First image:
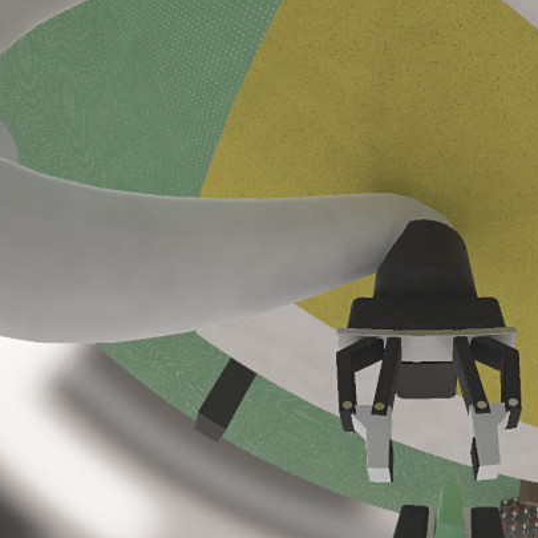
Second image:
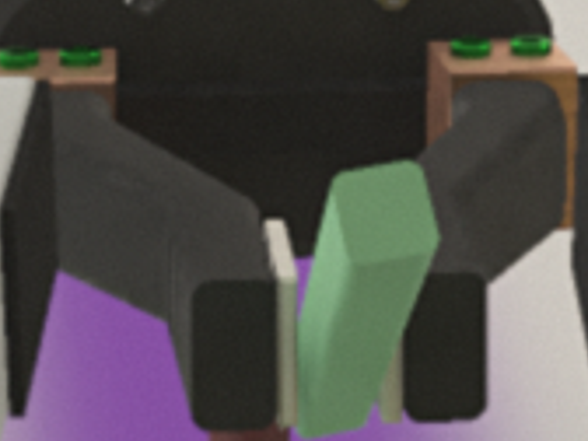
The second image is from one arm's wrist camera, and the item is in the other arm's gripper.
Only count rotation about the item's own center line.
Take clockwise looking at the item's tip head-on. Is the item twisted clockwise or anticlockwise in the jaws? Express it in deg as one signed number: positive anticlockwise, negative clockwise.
9
